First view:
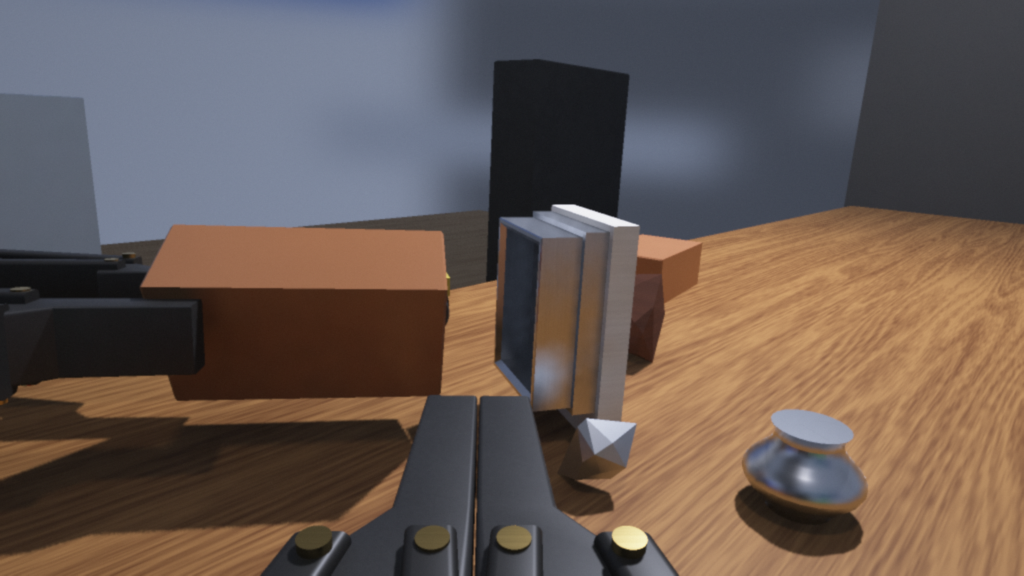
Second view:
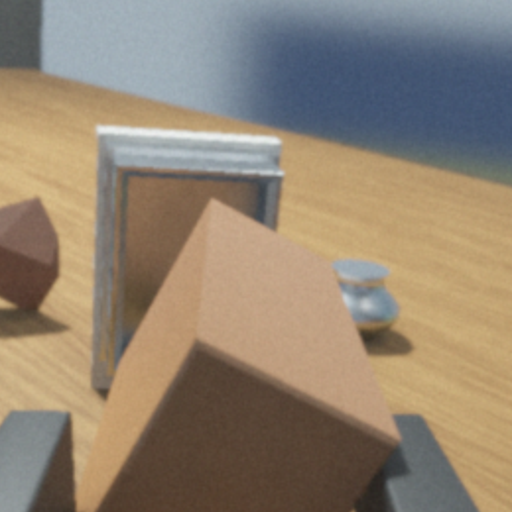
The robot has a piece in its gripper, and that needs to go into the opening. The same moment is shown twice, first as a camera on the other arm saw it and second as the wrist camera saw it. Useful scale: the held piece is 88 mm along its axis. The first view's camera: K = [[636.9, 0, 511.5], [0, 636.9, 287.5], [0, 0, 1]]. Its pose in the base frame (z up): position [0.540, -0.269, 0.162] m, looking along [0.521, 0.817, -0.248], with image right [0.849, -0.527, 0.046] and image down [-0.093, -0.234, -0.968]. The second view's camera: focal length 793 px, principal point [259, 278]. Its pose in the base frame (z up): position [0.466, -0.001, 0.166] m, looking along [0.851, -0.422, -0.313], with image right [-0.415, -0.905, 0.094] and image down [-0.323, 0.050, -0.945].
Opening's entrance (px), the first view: [514, 309]
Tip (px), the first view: [442, 314]
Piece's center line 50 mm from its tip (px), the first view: [293, 314]
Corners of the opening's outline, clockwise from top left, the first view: [501, 228], [536, 246], [528, 397], [496, 359]
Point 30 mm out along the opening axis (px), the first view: [434, 313]
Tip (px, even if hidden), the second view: [222, 311]
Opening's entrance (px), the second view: [194, 276]
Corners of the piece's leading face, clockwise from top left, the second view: [213, 202], [323, 261], [231, 412], [124, 360]
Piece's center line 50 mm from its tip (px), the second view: [219, 404]
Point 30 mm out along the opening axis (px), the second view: [208, 316]
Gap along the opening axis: 28.2 mm
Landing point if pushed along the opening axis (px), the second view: [207, 275]
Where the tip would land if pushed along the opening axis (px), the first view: [517, 310]
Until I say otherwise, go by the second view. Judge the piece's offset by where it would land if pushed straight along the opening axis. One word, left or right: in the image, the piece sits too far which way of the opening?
right
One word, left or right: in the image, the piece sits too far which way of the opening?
right
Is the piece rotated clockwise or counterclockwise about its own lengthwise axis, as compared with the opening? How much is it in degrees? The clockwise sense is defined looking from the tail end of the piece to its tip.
Clockwise, 24°
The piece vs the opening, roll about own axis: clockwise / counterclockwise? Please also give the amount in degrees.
Clockwise, 24°
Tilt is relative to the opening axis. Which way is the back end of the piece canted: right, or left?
It's canted left.
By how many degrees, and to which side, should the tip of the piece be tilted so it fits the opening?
9° to the left
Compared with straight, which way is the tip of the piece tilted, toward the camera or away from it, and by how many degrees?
Away from the camera, 4°
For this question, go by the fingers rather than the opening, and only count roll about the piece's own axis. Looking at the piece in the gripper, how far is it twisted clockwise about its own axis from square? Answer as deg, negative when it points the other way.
28
